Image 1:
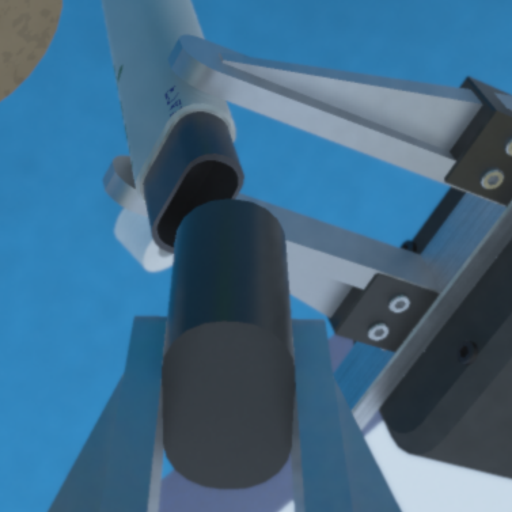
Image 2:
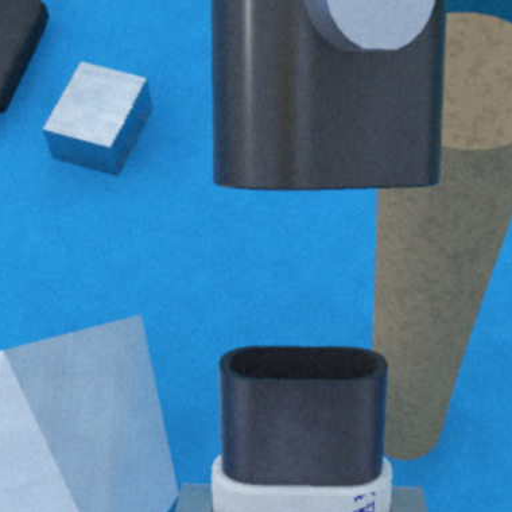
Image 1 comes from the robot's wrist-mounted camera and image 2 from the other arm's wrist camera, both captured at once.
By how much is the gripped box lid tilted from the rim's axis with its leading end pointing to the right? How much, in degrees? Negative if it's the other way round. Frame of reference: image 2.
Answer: 0
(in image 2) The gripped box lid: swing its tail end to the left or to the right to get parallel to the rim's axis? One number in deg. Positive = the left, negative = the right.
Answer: 0
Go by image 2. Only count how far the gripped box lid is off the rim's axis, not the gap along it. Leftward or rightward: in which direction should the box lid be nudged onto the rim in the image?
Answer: Leftward
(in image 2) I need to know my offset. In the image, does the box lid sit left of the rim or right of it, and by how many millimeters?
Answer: Right of it, 2 mm
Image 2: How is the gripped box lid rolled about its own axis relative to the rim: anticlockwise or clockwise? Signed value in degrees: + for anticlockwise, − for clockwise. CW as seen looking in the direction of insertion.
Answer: +28
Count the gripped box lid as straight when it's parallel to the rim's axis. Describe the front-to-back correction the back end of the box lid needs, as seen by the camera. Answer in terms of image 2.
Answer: Leaning toward the camera
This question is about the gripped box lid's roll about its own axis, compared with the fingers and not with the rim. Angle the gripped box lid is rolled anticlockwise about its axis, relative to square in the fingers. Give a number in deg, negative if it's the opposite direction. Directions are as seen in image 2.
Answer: 0
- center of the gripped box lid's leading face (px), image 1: (229, 276)
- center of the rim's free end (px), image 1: (197, 205)
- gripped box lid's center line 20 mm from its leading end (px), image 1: (228, 358)
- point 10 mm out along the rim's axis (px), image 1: (206, 241)
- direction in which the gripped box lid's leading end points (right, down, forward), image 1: [0.05, -0.49, 0.87]
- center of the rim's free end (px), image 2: (303, 363)
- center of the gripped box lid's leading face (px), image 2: (328, 184)
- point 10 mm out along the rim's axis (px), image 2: (304, 284)
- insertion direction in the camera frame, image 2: [-0.01, 0.90, 0.44]
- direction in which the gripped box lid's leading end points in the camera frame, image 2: [-0.01, 0.97, 0.25]
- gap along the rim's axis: 22 mm
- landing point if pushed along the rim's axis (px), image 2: (324, 365)
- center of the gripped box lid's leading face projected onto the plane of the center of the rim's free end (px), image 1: (207, 195)
